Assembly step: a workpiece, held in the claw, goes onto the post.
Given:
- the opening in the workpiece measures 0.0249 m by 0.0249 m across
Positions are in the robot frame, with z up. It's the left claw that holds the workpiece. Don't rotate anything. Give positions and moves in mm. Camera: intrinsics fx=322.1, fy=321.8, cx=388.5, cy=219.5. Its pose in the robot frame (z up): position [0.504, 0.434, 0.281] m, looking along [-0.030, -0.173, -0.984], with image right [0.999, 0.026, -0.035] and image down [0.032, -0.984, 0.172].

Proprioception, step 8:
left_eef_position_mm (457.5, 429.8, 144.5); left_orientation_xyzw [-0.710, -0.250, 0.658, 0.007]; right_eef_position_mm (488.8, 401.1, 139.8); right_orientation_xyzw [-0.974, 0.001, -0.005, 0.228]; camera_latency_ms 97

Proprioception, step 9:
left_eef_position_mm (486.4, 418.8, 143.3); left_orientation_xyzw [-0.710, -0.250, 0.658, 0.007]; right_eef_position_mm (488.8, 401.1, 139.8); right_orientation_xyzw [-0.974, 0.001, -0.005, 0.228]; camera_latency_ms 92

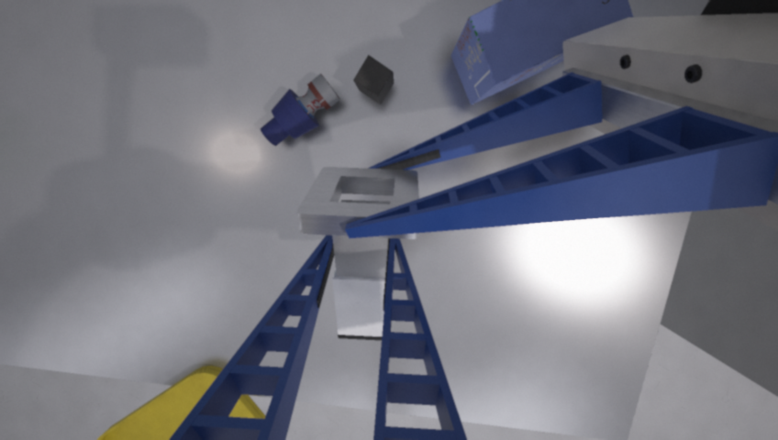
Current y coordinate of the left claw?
418.8 mm
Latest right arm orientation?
[-0.974, 0.001, -0.005, 0.228]
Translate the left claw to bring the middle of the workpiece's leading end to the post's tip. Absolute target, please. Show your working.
Now at (486.4, 418.8, 143.3)
Move by (-0.8, -2.1, 1.2)
x: 486.4 - 0.8 = 485.6
y: 418.8 - 2.1 = 416.7
z: 143.3 + 1.2 = 144.5
Final answer: (485.6, 416.7, 144.5)
